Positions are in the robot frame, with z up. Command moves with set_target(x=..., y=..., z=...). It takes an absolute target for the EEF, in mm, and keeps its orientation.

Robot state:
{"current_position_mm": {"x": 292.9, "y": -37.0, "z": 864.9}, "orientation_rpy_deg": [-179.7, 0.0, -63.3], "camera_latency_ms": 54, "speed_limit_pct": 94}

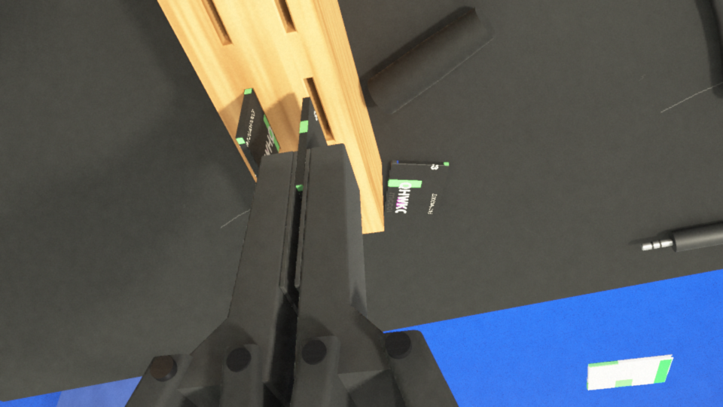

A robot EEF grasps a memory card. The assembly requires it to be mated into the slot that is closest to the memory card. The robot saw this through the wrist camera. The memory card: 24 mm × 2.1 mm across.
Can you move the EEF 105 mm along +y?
set_target(x=292.9, y=68.0, z=864.9)
